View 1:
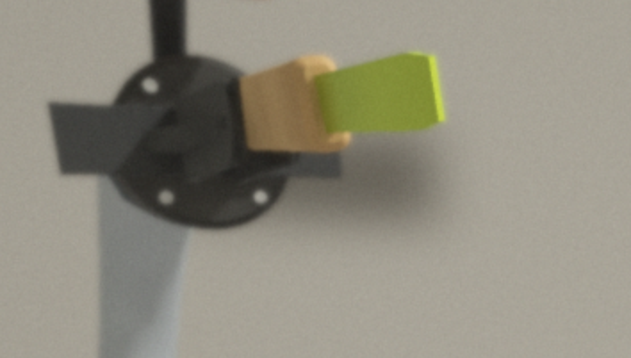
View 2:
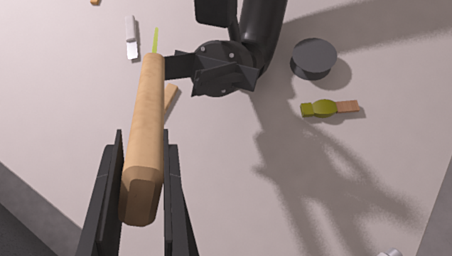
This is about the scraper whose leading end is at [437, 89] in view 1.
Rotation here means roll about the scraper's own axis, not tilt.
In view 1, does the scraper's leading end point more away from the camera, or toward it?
toward
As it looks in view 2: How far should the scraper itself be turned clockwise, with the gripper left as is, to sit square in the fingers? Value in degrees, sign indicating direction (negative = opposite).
-9.1
